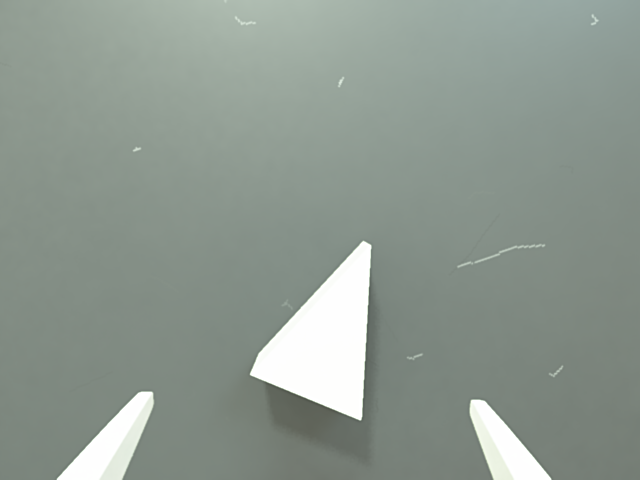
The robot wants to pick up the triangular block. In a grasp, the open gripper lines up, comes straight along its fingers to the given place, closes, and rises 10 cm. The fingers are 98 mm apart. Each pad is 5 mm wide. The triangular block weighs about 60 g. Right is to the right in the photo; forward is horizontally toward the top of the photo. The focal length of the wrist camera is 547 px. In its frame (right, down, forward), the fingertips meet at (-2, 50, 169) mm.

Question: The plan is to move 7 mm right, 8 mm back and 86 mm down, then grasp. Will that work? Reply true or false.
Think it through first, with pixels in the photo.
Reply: Open fingertips: (222, 353) and (432, 358)
Their height above the table: 18 mm
Way in: clear.
The fingers overlap it by 19 mm from their tips.
Width at the pads: 48 mm
Once gripped, the pads press on it head-on.
Weight: about 60 g
Center of mass: (326, 337)
The pads can hold that.
Answer: true
